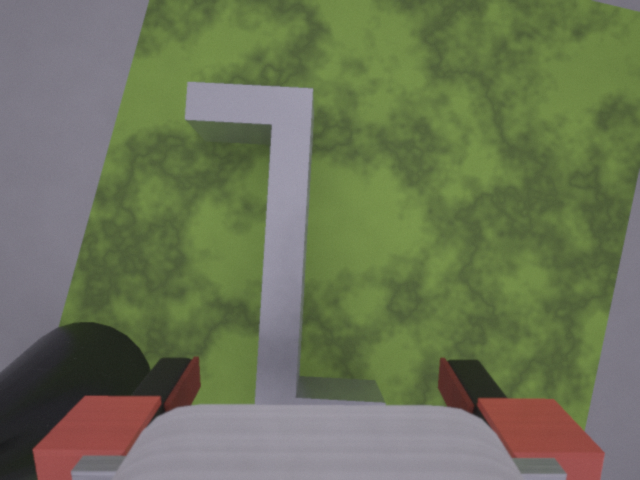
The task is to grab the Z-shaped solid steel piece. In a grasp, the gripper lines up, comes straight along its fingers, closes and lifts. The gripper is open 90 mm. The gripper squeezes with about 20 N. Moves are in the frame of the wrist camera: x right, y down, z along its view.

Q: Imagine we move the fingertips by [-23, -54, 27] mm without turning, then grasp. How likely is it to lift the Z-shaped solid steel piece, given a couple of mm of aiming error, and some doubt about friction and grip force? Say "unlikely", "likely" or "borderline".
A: likely

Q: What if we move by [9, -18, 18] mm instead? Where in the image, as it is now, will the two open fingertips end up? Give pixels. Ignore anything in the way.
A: [234, 315] and [446, 316]

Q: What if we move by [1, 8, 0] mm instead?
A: [203, 392] and [441, 394]
